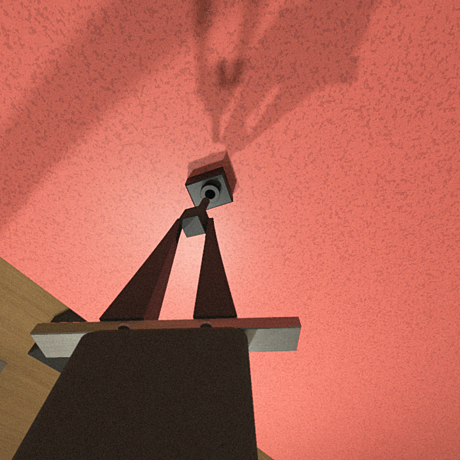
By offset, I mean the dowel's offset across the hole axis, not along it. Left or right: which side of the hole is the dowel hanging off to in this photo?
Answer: left
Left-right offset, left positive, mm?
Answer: 3 mm
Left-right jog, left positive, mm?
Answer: -3 mm
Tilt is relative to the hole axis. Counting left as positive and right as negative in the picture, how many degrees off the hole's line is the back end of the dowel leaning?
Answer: 8°
